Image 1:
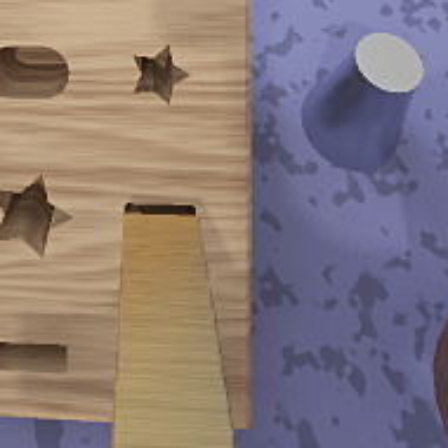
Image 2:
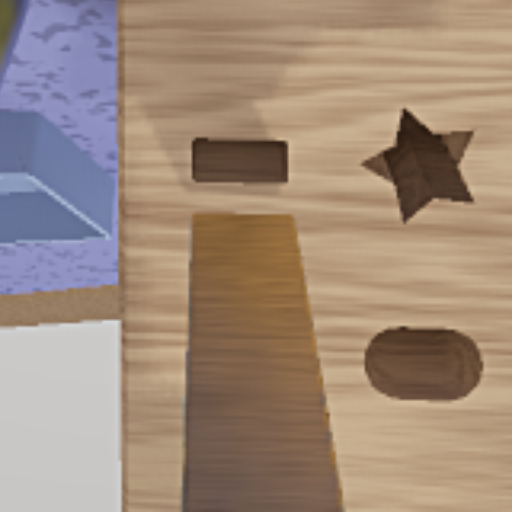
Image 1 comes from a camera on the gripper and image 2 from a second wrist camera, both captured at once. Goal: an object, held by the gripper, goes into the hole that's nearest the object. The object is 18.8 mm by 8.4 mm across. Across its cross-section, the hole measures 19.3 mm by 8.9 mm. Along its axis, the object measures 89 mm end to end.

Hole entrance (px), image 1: [159, 220]
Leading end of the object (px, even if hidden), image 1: [161, 229]
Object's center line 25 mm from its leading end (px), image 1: [165, 303]
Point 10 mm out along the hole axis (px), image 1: [161, 243]
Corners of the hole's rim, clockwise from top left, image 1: [124, 203], [195, 205], [196, 237], [124, 235]
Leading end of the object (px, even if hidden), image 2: [243, 234]
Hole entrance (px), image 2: [239, 161]
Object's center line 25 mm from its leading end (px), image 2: [249, 336]
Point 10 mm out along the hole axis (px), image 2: [241, 189]
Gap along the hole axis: 14.1 mm
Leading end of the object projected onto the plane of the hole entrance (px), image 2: [240, 190]
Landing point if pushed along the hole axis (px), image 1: [159, 198]
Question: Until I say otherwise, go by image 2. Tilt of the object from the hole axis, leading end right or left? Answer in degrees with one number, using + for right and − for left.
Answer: 0
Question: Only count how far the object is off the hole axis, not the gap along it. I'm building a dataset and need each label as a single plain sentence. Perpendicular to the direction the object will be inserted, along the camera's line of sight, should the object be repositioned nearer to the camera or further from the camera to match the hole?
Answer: It should be repositioned nearer to the camera.
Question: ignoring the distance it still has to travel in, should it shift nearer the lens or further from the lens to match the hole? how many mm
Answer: nearer the lens, 6.0 mm
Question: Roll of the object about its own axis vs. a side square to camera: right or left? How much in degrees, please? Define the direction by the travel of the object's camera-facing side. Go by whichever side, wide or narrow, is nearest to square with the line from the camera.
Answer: 3° right
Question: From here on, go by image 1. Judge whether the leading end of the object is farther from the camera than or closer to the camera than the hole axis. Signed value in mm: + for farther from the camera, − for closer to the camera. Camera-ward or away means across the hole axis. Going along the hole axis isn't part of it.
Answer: -6.0
